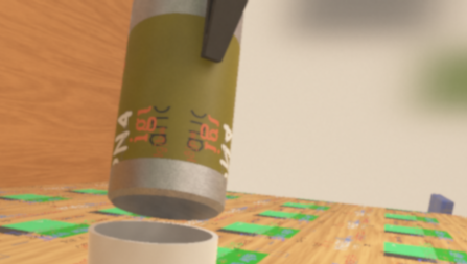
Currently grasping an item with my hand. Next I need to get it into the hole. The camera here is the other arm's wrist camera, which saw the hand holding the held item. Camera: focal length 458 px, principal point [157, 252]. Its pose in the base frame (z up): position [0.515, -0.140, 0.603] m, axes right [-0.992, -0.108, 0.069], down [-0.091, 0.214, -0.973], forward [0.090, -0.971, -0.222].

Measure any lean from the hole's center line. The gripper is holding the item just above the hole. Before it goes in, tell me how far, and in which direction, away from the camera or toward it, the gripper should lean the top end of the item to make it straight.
20 degrees, toward the camera

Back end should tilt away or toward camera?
toward

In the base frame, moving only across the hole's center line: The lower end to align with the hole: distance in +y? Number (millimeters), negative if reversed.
-1.8

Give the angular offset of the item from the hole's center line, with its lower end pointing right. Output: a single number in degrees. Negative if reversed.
-3

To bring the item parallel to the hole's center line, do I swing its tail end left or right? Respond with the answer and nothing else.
Left

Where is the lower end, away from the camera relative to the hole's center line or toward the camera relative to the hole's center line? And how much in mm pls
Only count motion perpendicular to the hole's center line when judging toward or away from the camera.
Hard to tell from this view: probably between 6.0 mm toward and 5.0 mm away. A closer look or another angle would help.

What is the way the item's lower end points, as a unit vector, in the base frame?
[0.01, 0.34, -0.94]

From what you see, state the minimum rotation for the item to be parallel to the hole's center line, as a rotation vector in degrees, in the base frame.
[-20, 1, 0]

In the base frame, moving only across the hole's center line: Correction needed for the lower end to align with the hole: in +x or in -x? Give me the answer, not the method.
+x

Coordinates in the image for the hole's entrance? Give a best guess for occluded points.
[153, 231]

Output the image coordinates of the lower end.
[164, 209]

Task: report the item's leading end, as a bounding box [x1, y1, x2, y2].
[111, 194, 218, 220]

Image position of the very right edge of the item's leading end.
[218, 215]

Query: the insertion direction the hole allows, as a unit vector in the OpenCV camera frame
[-0.07, 0.97, 0.22]

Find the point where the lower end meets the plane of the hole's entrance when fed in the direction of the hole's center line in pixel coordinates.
[163, 232]
